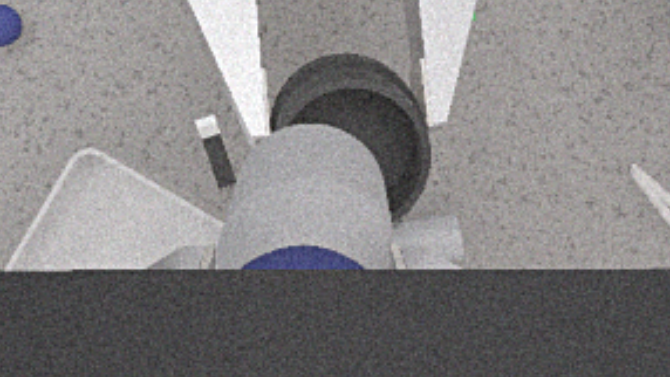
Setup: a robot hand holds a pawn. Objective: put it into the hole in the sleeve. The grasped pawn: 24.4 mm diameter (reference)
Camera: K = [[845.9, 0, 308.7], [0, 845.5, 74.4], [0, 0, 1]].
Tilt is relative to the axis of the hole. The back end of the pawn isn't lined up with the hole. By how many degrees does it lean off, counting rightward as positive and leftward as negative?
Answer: -2°
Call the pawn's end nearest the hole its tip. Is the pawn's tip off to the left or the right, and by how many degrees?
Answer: The right, 2°
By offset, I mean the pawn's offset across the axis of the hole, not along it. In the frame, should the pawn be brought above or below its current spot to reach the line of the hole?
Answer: Above
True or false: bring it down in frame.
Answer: False
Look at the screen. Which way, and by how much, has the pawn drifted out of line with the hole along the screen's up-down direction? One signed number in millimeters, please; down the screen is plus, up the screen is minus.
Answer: +0.8 mm
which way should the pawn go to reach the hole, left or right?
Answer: right
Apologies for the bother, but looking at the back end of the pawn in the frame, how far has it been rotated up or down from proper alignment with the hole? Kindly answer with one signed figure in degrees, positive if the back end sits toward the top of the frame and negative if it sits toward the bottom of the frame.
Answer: -4°
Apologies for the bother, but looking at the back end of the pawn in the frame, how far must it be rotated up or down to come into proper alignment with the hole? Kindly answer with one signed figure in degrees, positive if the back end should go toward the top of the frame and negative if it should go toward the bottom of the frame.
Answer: +4°
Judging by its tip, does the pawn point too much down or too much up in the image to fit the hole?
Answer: up
